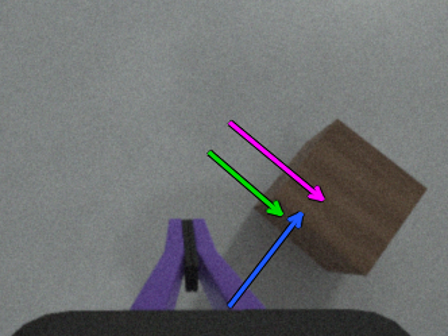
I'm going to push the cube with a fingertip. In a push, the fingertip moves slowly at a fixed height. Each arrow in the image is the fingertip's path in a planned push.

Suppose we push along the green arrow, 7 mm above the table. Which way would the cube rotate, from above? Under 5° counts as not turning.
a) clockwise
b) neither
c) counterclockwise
c
